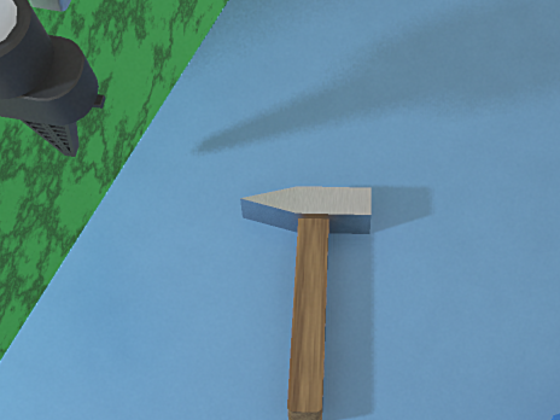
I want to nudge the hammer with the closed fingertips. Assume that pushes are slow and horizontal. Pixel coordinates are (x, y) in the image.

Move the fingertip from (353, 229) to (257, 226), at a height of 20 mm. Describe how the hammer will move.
It slides, and turns clockwise by about 50° (seen from above).
